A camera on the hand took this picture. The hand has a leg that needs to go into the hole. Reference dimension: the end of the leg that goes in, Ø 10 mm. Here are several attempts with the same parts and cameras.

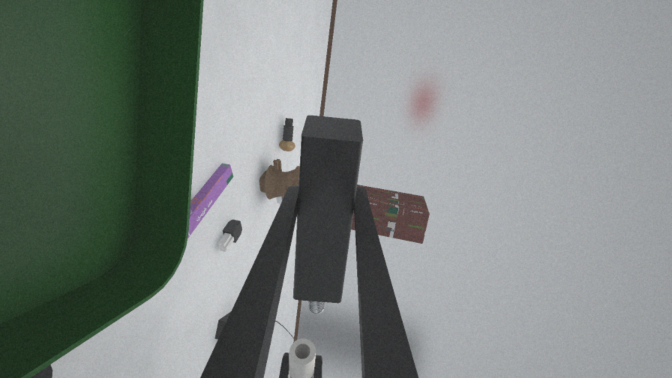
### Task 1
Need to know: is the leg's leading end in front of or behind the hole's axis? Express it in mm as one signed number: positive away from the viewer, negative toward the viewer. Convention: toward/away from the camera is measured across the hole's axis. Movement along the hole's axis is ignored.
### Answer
1.1
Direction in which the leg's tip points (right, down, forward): [-0.09, 0.83, 0.54]
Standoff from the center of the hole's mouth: 47.7 mm

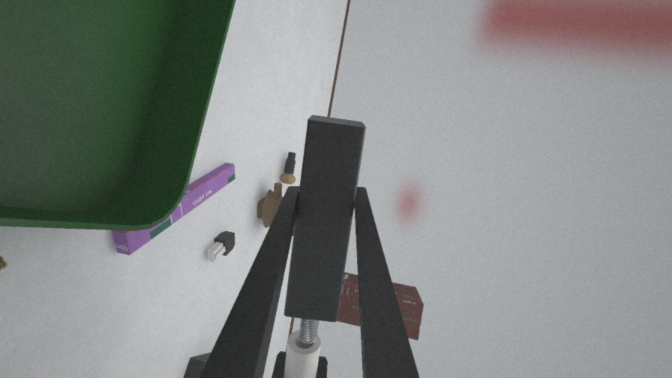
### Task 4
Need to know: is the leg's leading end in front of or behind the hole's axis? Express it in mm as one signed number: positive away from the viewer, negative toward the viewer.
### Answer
-1.0
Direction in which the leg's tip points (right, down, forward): [-0.14, 0.94, 0.31]
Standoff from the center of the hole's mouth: 4.0 mm

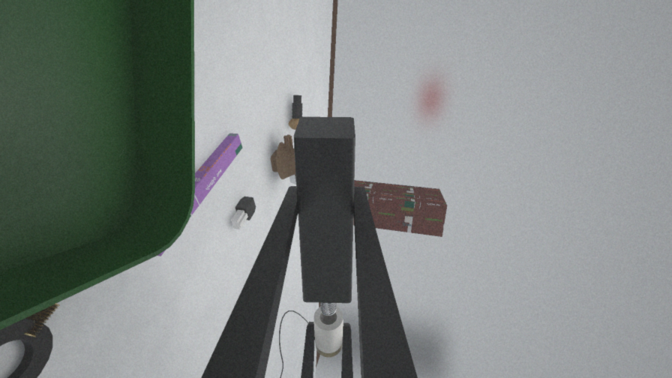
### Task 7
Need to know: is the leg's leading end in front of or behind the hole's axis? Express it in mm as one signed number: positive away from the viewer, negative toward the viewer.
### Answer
0.3
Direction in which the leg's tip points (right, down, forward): [0.00, 0.84, 0.54]
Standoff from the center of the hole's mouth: 7.3 mm

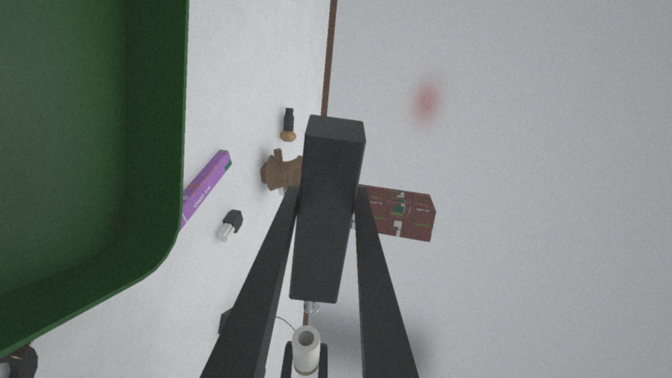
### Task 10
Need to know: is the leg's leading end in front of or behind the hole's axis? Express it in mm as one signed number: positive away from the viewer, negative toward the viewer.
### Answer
2.4
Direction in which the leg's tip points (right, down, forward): [-0.13, 0.83, 0.54]
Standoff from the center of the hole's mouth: 28.2 mm

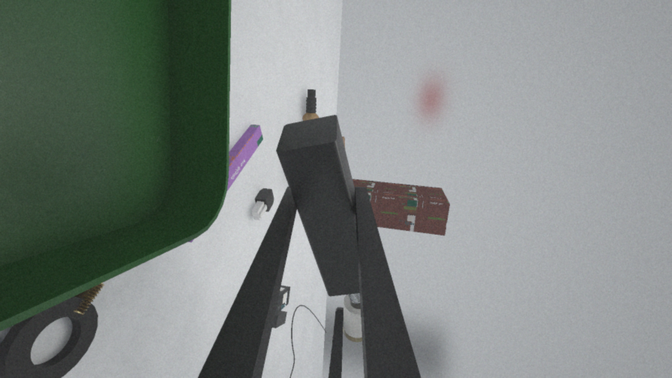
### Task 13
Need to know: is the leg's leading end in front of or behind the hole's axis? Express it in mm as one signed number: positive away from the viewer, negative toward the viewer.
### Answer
1.1
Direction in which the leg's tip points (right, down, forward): [0.21, 0.77, 0.60]
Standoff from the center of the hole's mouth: 3.3 mm

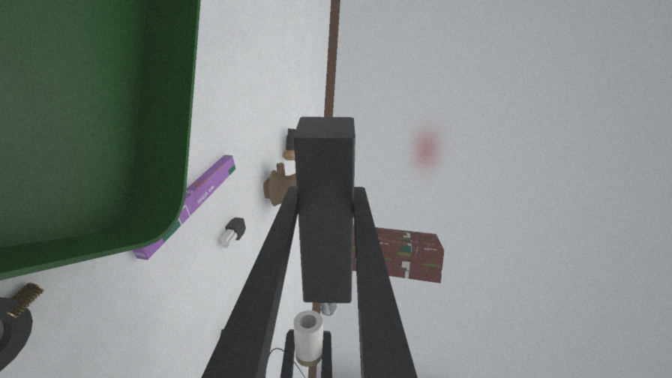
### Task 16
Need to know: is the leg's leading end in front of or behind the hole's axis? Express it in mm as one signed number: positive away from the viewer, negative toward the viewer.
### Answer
-1.6
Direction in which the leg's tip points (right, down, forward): [0.00, 0.84, 0.54]
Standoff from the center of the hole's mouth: 11.0 mm

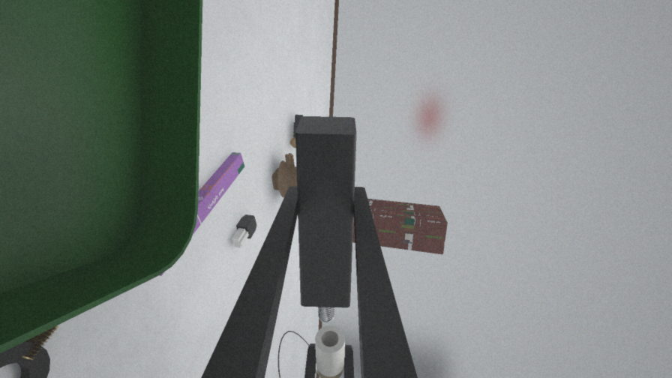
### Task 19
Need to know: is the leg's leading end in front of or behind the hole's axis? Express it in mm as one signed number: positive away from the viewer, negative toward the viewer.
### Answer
3.7
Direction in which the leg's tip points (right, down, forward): [-0.02, 0.87, 0.49]
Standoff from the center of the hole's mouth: 16.3 mm

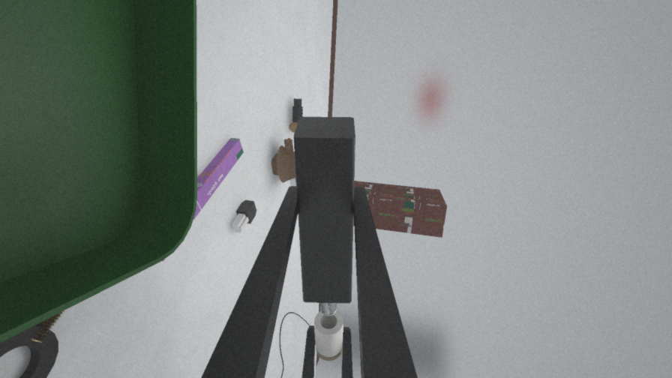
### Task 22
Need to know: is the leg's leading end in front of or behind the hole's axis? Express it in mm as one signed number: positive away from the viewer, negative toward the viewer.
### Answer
0.0
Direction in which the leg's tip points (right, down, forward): [0.00, 0.84, 0.54]
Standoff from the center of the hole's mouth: 11.9 mm
